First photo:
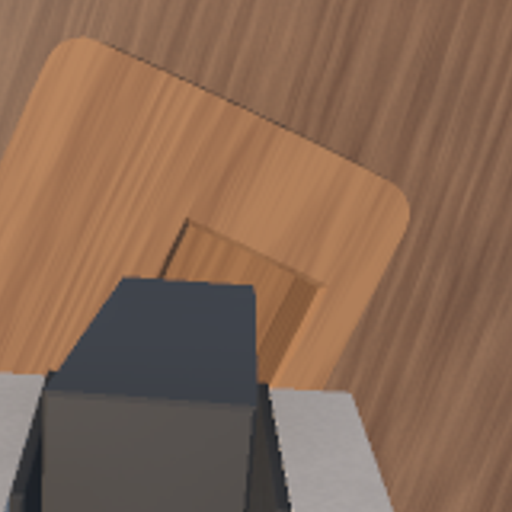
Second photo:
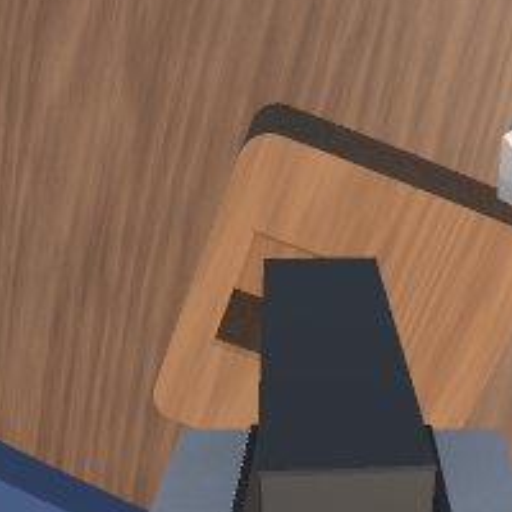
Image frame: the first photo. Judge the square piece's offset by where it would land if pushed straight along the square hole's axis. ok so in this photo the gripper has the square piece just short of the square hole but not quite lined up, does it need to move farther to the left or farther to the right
farther to the right

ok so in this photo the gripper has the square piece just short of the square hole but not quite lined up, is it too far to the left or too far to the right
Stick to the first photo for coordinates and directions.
too far to the left

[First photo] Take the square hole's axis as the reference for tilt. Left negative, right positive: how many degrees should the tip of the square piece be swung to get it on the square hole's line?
-2.2°

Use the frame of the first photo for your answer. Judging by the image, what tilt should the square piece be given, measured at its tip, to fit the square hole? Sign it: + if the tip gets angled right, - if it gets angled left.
-2.2°

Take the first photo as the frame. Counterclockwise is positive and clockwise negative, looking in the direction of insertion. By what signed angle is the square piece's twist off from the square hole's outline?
+21.9°

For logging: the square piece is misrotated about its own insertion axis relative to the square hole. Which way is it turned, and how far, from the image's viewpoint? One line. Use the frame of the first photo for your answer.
counterclockwise 21.9 degrees

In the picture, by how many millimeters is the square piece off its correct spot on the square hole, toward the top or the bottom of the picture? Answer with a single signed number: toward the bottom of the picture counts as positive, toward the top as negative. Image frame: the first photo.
+2.4 mm
